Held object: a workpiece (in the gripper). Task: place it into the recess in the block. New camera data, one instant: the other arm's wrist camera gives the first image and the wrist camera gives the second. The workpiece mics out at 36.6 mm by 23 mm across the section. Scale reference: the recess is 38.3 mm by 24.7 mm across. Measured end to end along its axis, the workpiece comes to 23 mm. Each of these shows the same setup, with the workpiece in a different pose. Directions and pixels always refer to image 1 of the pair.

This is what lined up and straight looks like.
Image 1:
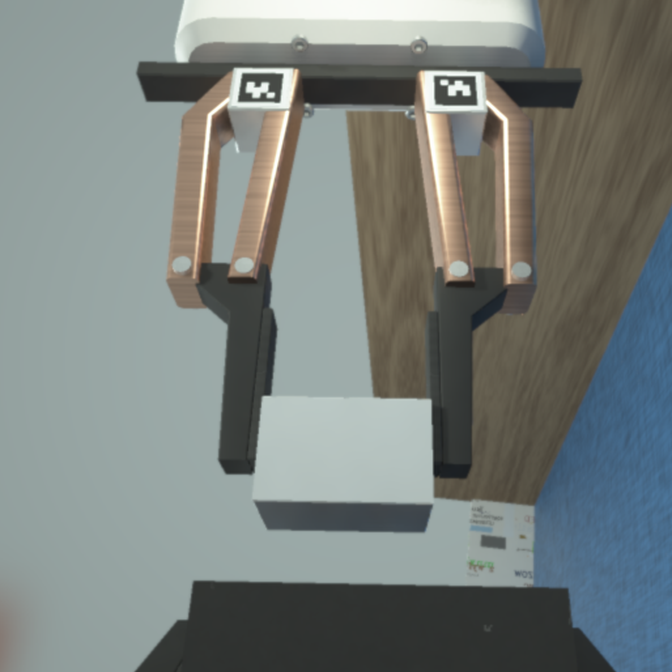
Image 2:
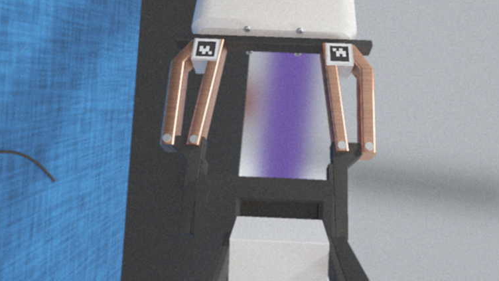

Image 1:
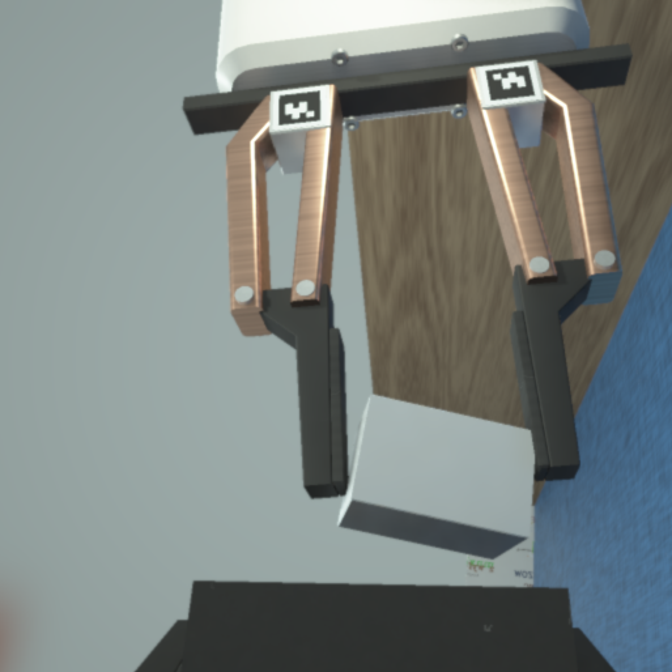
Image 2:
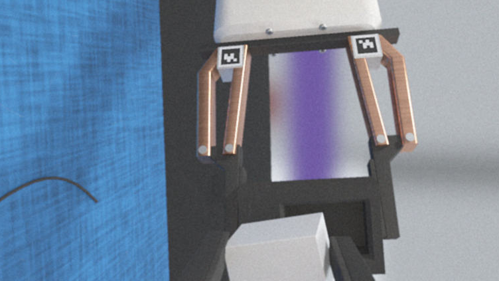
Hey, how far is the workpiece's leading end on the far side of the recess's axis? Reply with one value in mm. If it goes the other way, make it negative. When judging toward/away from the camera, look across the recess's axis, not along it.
-0.4

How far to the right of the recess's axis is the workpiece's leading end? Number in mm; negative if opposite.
17.8

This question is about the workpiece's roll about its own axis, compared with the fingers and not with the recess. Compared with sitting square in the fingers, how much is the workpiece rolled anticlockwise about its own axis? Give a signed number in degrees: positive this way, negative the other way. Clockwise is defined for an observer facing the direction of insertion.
15

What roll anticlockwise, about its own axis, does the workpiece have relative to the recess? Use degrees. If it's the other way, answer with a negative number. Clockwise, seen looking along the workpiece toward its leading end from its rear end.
9
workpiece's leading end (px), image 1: [427, 532]
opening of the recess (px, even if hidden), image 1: [341, 602]

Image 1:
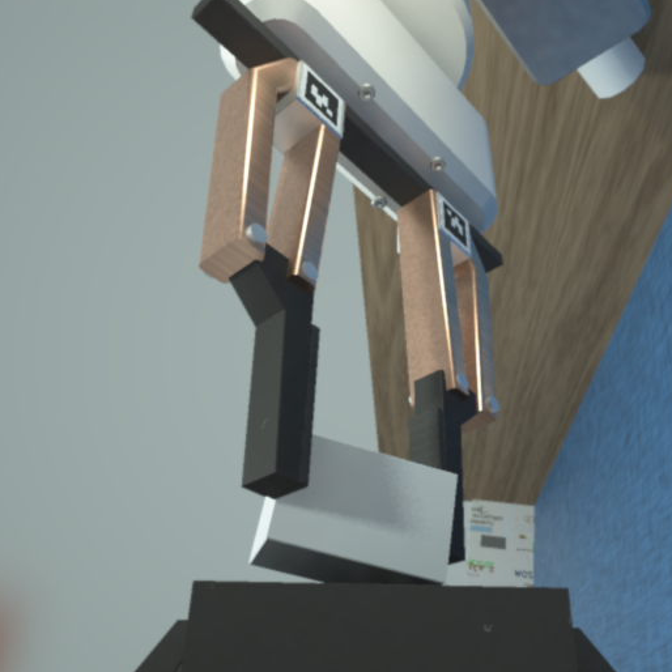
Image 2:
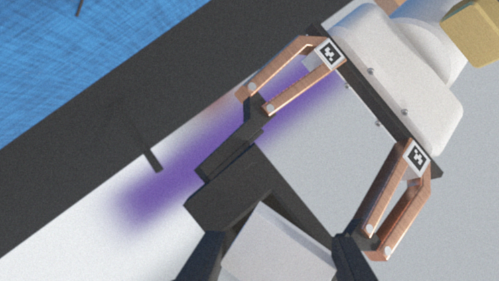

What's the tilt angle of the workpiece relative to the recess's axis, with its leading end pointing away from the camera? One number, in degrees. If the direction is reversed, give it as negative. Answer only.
-3

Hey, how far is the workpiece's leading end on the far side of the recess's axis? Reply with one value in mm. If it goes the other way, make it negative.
-0.7

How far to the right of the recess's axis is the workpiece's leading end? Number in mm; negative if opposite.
0.0

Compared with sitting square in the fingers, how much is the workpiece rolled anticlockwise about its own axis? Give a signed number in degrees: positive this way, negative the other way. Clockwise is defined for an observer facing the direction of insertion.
-31

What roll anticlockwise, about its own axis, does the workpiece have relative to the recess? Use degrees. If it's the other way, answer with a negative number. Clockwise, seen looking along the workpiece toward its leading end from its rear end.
16
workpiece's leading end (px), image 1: [342, 573]
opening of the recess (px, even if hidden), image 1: [341, 602]

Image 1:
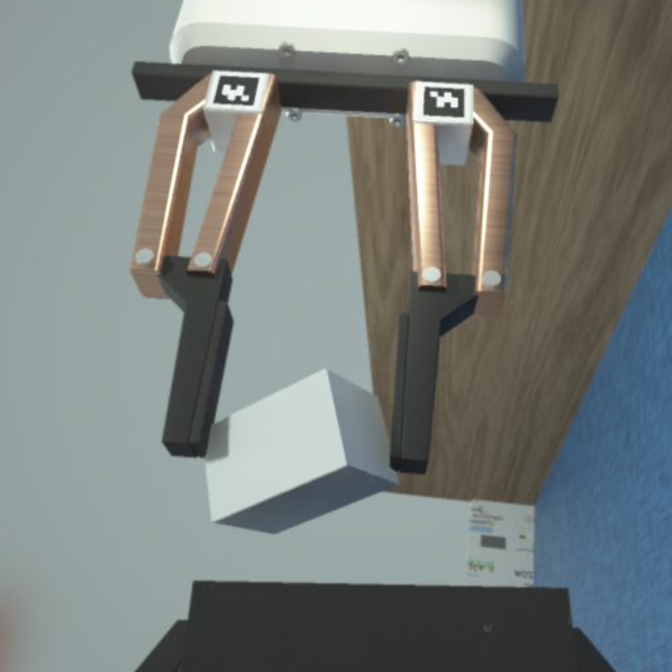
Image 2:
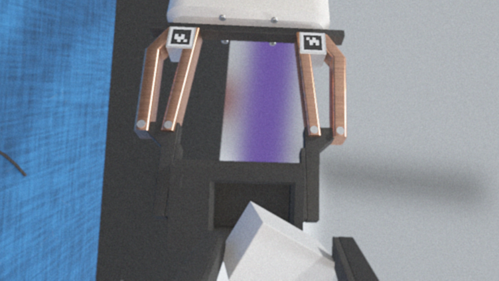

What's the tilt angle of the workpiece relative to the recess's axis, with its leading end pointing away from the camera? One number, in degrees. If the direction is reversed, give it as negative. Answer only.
-1

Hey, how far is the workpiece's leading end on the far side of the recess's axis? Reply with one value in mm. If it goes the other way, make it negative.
7.4

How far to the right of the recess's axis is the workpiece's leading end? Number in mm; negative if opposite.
-8.4

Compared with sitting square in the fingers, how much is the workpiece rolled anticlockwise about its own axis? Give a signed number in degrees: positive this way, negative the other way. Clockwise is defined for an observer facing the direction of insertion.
-31

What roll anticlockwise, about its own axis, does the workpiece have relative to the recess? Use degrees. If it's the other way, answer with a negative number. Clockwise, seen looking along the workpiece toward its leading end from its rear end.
-31
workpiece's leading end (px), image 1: [307, 503]
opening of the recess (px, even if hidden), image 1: [341, 602]
